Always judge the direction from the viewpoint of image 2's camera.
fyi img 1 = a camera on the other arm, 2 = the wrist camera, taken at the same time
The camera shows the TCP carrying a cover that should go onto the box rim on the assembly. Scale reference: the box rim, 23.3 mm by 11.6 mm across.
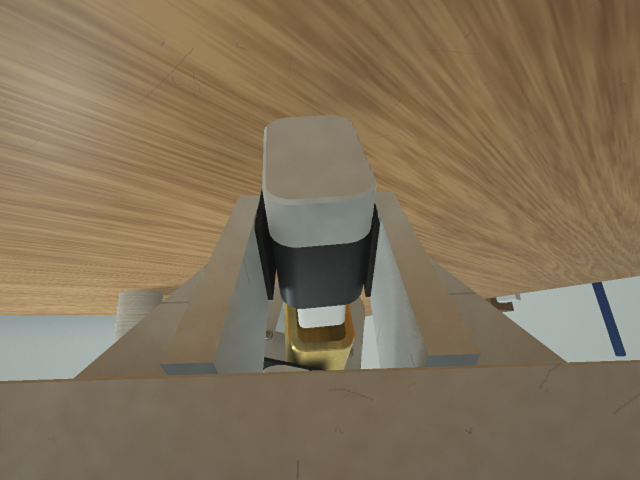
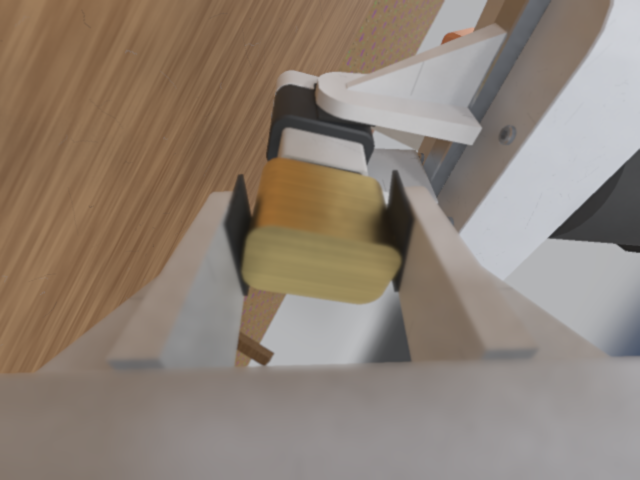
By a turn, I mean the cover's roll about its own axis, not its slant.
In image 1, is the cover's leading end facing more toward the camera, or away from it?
toward
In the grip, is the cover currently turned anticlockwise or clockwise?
clockwise
